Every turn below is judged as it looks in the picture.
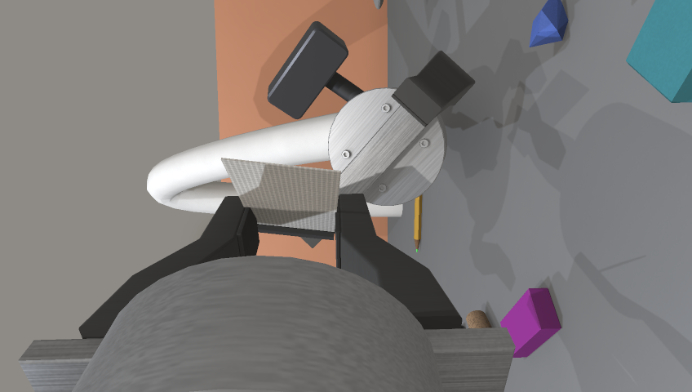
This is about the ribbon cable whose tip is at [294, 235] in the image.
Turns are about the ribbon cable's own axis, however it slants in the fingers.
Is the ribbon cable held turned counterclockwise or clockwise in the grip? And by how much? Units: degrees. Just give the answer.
7 deg clockwise
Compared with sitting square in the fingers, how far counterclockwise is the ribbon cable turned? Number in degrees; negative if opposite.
-7
